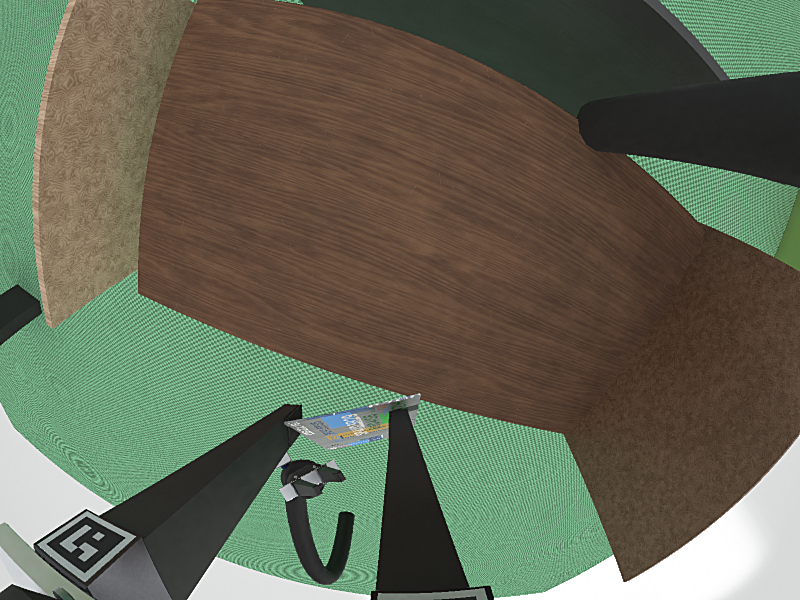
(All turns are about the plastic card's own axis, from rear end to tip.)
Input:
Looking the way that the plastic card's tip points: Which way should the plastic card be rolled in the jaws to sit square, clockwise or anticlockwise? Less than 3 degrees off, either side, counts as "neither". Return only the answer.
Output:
Clockwise
